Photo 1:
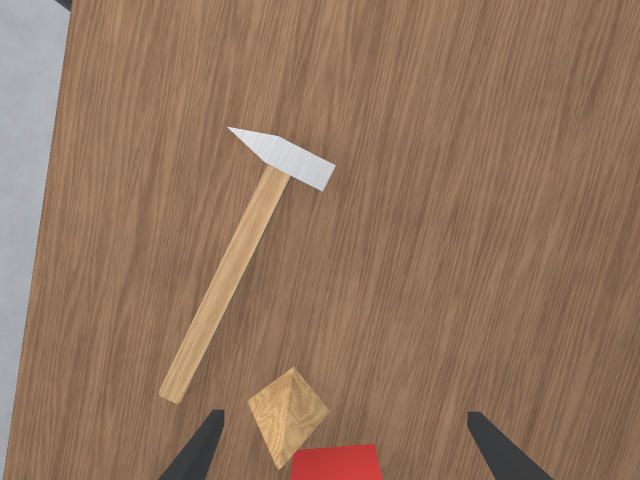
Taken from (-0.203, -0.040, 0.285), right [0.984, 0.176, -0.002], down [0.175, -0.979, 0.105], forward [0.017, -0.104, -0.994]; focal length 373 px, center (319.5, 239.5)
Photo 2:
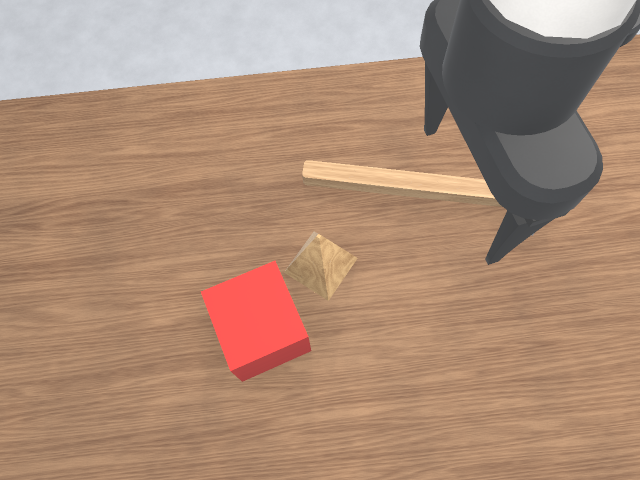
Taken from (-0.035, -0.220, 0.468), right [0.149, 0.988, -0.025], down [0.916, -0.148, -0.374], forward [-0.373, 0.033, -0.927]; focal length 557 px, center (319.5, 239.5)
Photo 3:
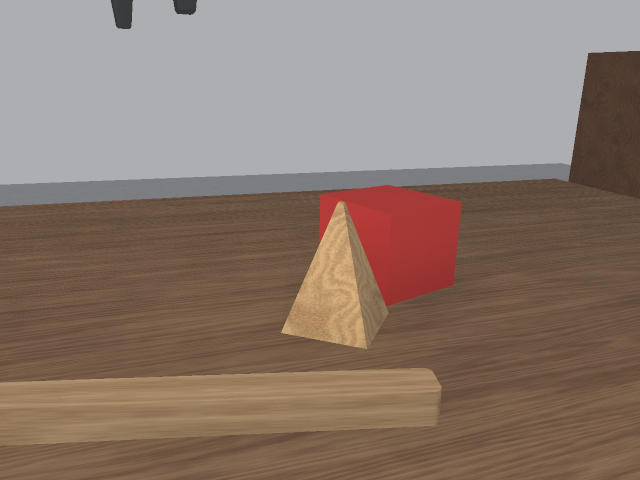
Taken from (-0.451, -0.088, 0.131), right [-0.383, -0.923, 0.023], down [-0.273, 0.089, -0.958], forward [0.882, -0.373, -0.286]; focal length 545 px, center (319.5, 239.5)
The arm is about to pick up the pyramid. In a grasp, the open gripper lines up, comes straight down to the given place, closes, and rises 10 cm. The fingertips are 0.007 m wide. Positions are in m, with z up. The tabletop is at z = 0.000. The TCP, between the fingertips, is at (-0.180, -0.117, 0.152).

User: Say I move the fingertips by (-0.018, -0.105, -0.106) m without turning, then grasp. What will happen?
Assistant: The fingers miss it, and close on air.

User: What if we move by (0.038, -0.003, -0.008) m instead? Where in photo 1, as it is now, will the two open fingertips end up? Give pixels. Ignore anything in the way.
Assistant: (323, 428) and (552, 430)

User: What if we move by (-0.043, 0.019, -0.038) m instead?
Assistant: (160, 316) and (354, 317)

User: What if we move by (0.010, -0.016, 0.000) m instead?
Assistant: (243, 459) and (483, 461)
